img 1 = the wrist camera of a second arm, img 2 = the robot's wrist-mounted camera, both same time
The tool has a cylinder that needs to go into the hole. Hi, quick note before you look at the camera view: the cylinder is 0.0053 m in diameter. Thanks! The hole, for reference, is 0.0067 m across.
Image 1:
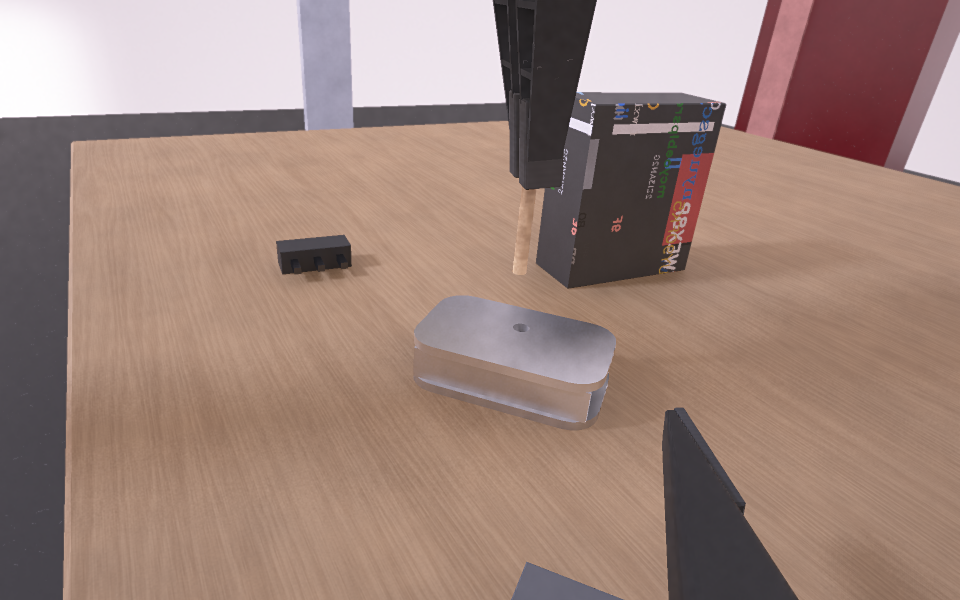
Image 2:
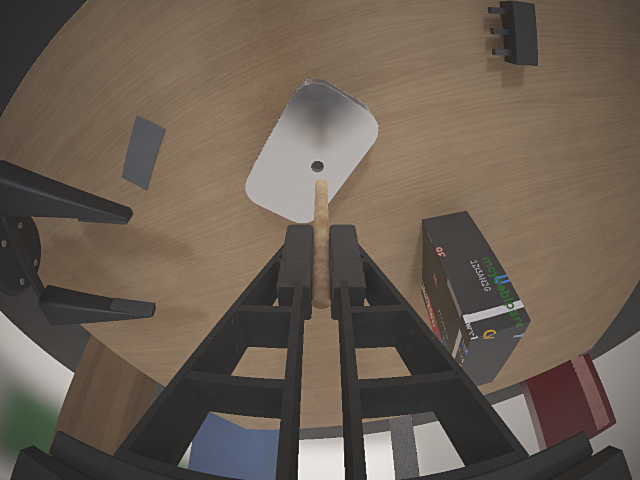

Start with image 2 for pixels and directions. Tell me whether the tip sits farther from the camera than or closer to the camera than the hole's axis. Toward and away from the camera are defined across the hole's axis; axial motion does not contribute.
closer
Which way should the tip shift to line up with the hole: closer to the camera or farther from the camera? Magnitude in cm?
0.27 cm farther
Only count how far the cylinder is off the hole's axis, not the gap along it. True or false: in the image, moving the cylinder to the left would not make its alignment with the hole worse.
True
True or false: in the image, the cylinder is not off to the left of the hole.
True
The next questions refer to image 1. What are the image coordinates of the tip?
(519, 272)
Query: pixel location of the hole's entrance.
(521, 327)
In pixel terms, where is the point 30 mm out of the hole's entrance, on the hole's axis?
(529, 259)
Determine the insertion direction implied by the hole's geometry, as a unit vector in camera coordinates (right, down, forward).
[-0.07, 0.88, 0.46]
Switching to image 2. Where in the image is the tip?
(321, 184)
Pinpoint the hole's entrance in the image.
(317, 166)
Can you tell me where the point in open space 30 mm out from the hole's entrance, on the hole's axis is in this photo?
(317, 196)
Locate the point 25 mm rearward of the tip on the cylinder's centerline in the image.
(321, 217)
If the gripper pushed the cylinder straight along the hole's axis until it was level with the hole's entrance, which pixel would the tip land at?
(320, 161)
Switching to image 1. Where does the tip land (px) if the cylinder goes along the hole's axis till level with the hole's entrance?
(513, 325)
